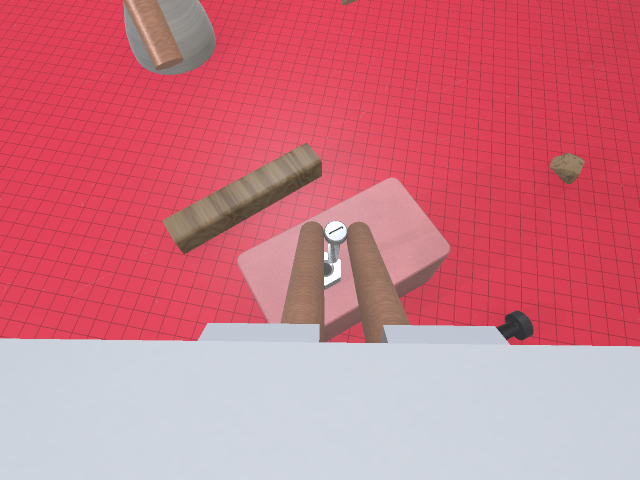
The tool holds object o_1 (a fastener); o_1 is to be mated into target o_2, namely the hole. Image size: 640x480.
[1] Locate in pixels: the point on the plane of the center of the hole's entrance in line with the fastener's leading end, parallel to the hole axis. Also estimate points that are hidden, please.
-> (332, 261)
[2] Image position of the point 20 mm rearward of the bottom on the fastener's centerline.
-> (334, 242)
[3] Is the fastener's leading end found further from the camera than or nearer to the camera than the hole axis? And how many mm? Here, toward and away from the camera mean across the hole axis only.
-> 3.5 mm further
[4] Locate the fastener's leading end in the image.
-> (332, 258)
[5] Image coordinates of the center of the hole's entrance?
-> (325, 268)
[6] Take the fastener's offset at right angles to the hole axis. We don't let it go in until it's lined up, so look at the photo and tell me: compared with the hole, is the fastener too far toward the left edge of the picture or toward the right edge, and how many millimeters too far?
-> Toward the right edge, 3.4 mm
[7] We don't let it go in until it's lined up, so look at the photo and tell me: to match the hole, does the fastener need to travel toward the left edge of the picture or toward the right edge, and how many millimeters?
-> Toward the left edge, 3.4 mm
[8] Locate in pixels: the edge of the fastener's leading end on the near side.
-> (332, 263)
